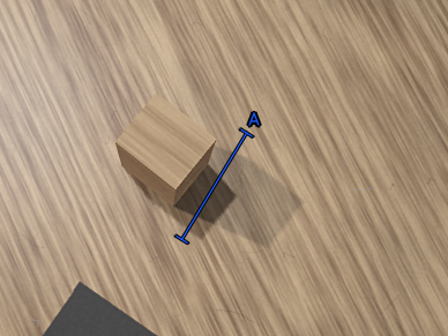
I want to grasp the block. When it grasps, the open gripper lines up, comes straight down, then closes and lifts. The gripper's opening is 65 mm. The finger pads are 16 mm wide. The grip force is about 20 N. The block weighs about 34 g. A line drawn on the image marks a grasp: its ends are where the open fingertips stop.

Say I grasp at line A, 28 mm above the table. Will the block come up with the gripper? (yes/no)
no
